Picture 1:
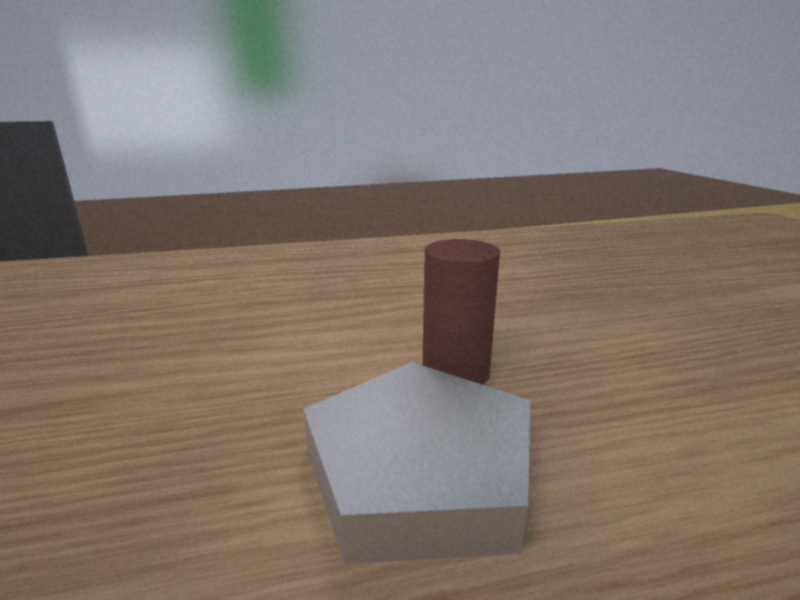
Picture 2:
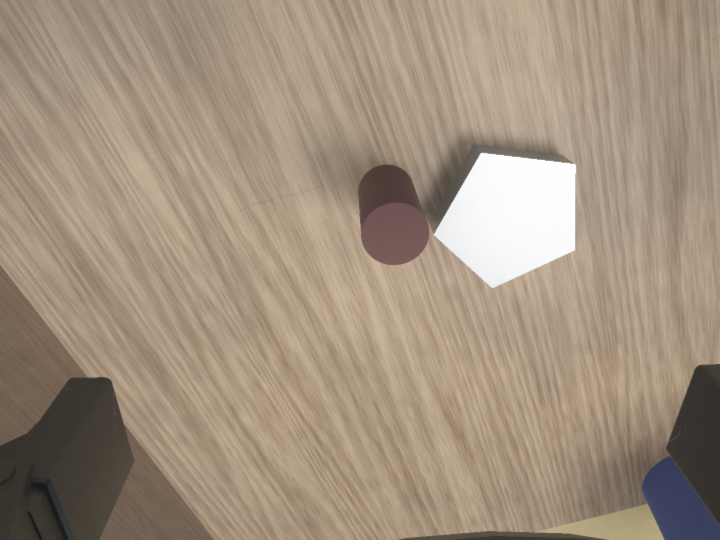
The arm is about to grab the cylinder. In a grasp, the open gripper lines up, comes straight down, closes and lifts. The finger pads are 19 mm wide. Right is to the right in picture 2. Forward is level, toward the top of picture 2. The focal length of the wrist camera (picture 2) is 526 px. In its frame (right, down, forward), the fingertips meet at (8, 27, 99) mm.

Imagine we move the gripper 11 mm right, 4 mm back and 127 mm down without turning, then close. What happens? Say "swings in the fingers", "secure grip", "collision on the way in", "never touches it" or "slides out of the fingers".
secure grip

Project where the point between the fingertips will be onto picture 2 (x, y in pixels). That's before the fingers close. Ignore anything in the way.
(399, 199)
